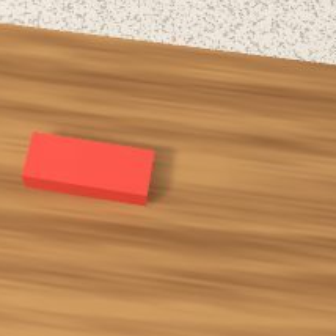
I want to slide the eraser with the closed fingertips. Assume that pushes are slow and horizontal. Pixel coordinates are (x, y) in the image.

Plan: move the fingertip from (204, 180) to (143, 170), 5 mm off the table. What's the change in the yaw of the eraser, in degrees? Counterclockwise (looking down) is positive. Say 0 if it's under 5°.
0
